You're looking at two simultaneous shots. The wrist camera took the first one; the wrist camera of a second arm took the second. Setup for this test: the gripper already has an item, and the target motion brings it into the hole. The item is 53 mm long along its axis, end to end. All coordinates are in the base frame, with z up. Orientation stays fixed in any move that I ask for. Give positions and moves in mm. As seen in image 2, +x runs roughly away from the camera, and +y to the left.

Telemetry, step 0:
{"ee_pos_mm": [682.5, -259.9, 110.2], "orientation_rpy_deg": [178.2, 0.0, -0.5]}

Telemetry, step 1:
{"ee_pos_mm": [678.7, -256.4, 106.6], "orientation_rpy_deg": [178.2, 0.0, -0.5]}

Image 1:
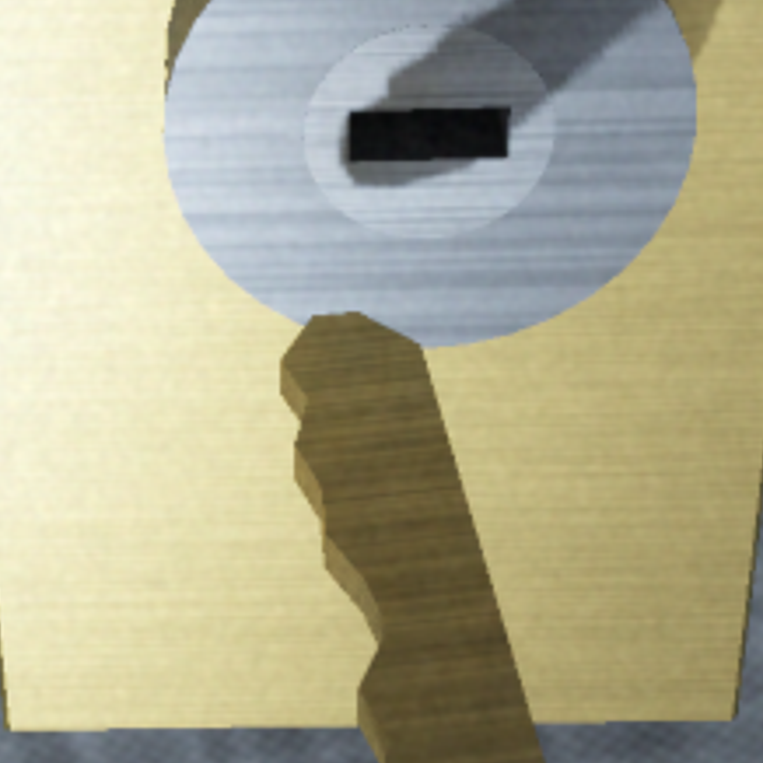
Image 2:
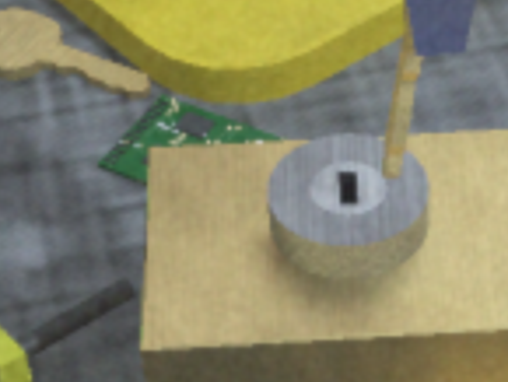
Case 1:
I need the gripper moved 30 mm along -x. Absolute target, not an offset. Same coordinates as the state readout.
[648.7, -256.4, 106.6]
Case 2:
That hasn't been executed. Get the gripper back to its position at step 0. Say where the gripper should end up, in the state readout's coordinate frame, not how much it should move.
[682.5, -259.9, 110.2]
